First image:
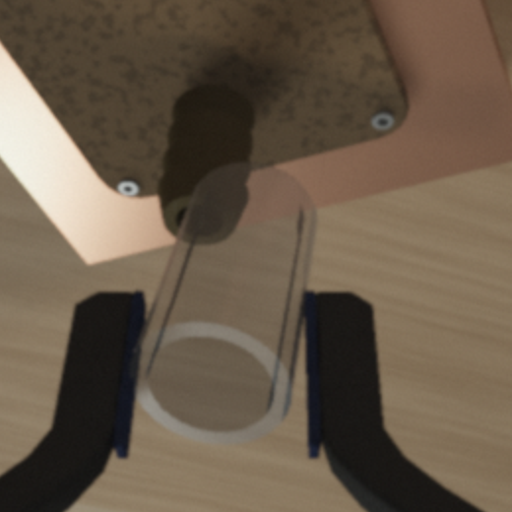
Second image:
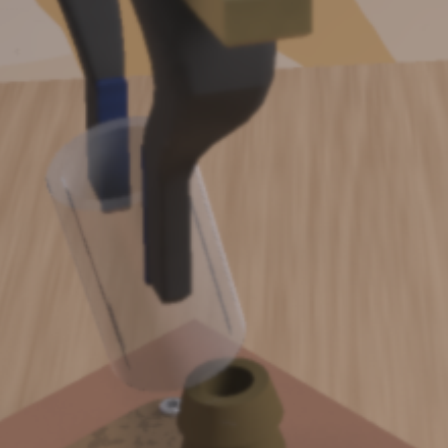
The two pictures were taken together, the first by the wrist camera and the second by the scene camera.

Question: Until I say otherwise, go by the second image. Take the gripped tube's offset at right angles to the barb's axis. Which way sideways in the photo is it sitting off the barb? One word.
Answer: left

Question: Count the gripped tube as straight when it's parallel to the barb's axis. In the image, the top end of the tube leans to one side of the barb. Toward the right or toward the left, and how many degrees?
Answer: Toward the left, 9.5°

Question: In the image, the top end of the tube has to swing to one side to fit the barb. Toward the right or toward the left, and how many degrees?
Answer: Toward the right, 9.5°

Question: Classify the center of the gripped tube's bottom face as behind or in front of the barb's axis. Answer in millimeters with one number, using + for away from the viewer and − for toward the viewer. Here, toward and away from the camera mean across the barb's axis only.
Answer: 7.5

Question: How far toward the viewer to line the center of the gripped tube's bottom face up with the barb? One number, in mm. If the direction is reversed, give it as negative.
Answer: 7.5

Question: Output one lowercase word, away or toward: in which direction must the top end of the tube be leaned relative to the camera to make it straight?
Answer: away
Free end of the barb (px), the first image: x=199, y=221
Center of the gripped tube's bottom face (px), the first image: x=253, y=215
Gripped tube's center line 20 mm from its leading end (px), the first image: x=229, y=307
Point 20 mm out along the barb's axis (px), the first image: x=184, y=331
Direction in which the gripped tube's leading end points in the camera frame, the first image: [0.14, -0.42, 0.90]
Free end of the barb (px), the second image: x=227, y=381
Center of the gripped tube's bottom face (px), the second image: x=177, y=342
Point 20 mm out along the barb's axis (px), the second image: x=217, y=257
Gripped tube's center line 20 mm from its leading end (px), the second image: x=143, y=236
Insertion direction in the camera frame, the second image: [0.03, 0.92, 0.40]
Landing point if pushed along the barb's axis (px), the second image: x=179, y=356
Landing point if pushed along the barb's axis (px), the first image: x=254, y=204

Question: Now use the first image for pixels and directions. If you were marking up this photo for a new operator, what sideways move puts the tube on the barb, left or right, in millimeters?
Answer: Left, 8.3 mm

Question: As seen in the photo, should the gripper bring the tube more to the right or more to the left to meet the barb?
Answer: It should bring it more to the left.

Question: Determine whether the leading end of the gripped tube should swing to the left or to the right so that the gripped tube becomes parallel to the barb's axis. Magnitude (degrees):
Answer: 6.9 degrees left

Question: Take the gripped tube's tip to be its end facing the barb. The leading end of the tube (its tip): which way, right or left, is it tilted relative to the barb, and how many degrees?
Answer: Right, 6.9°
